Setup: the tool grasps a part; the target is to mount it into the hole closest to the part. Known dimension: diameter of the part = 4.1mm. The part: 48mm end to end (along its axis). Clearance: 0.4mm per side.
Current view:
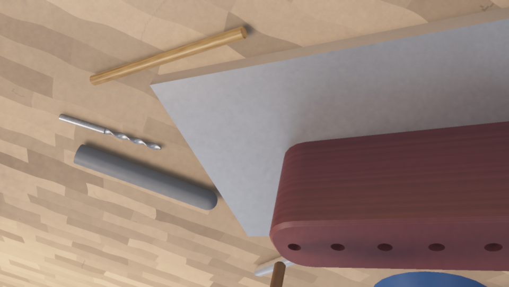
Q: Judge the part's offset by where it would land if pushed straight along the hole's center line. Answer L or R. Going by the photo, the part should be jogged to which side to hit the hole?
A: R
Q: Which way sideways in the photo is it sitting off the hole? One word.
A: left
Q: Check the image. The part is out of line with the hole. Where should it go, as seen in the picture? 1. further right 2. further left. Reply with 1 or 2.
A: 1
